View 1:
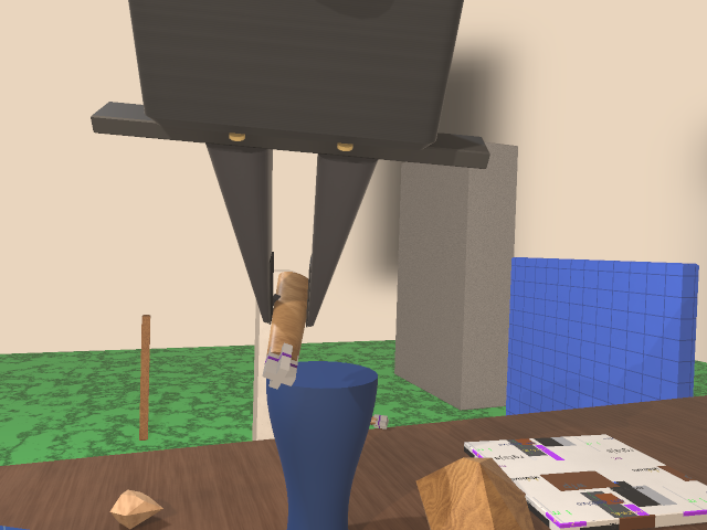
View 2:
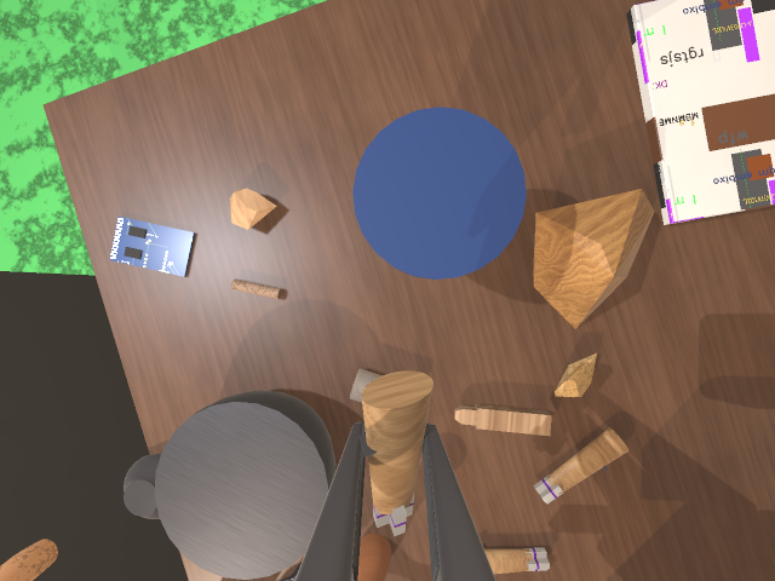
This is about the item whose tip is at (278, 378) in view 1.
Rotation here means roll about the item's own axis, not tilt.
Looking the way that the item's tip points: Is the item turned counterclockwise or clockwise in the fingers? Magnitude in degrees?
Counterclockwise, 20°
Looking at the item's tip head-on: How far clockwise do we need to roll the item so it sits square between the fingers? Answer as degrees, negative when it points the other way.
-20
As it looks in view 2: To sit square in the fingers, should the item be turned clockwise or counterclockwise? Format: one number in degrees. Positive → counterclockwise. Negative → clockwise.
-20
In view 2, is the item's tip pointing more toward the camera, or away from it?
Away
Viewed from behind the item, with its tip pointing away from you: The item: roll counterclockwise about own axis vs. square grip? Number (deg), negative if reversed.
20
